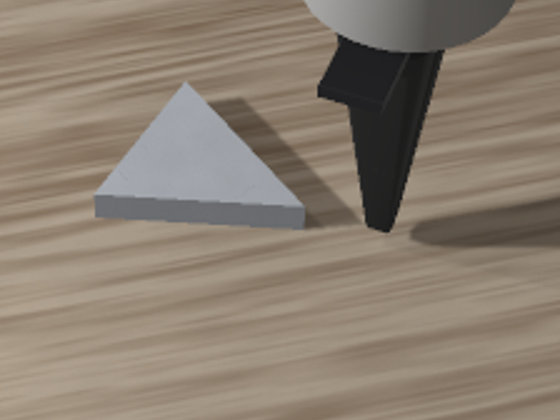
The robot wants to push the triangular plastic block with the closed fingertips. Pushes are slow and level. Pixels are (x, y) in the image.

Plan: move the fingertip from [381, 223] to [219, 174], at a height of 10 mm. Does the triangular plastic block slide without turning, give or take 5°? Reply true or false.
false
